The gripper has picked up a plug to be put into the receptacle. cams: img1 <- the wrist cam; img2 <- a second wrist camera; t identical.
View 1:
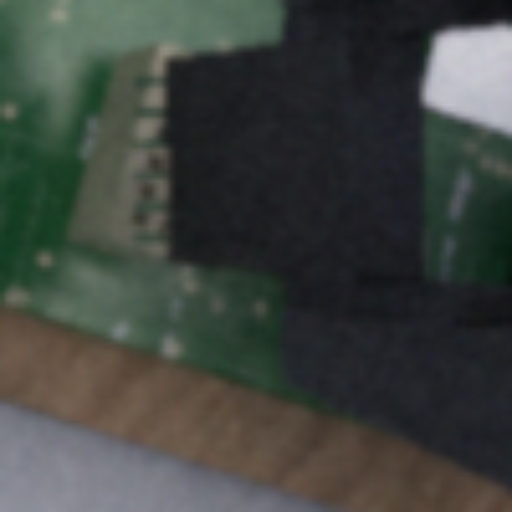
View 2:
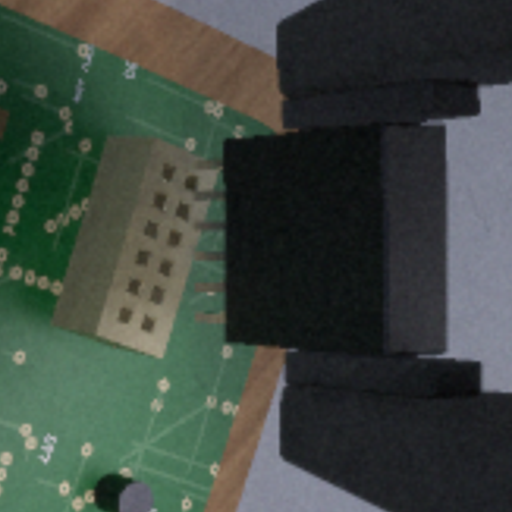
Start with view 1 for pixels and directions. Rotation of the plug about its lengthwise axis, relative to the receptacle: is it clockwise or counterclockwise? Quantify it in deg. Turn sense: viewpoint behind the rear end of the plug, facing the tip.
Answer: 19 degrees counterclockwise
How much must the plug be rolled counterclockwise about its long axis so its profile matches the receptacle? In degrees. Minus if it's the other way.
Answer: -19
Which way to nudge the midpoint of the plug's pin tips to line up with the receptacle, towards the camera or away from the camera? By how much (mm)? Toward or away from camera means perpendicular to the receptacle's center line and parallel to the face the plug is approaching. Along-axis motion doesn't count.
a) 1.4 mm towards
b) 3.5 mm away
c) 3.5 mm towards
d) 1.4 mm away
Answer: b
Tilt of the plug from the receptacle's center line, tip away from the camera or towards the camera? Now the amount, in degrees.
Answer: 3 degrees towards
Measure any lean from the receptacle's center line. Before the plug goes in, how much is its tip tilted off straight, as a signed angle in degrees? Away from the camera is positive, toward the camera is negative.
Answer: -3°
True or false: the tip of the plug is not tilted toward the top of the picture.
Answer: False
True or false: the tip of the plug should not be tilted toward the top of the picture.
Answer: True
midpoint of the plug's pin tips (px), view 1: [151, 159]
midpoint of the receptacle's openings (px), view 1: [173, 152]
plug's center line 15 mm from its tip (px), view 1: [262, 158]
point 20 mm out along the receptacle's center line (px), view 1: [311, 131]
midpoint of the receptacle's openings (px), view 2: [159, 248]
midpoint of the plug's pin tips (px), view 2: [210, 241]
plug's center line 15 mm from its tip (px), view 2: [311, 240]
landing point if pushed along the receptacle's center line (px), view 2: [192, 239]
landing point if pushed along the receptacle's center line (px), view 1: [136, 162]
